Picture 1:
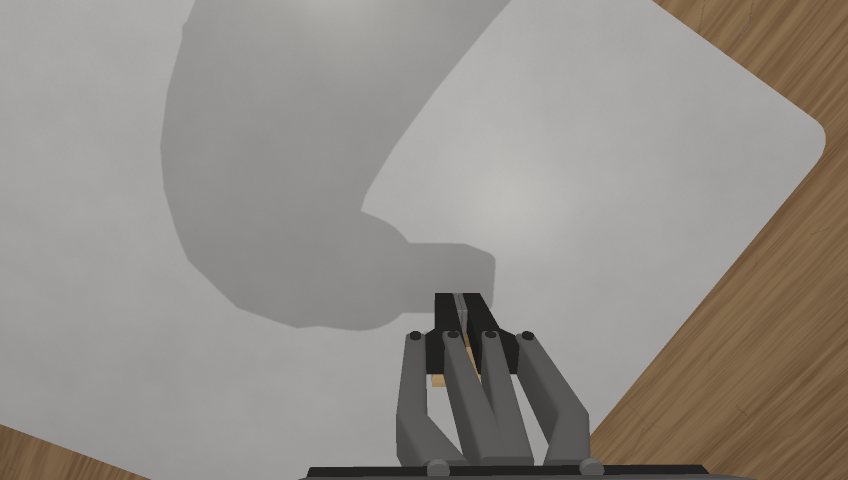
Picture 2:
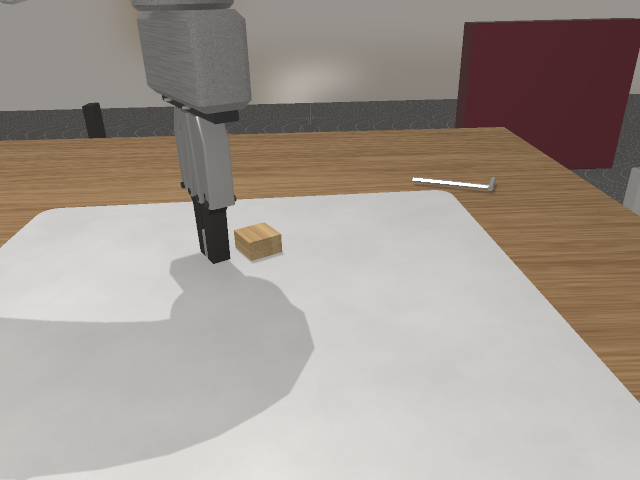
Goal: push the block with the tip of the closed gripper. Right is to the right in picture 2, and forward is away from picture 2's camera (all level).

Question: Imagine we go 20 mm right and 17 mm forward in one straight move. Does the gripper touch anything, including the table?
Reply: Yes.
